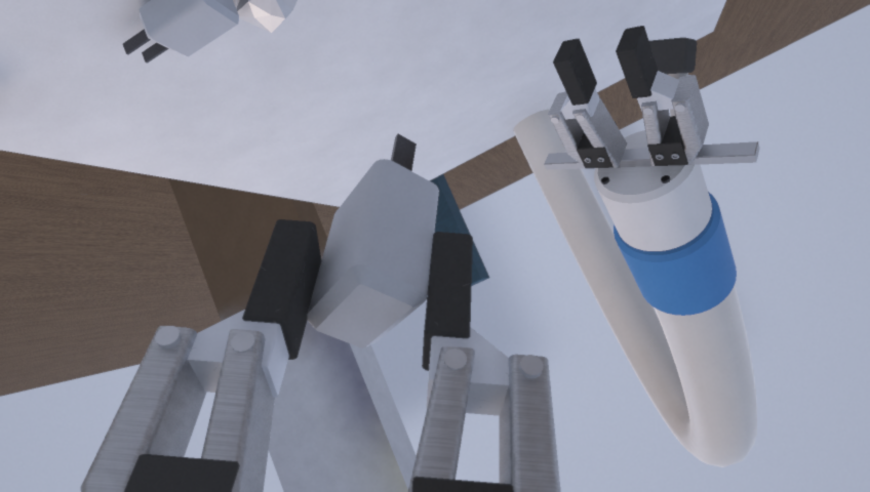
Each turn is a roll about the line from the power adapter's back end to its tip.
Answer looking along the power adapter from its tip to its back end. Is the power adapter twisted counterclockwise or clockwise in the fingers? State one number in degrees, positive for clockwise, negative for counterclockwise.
-31
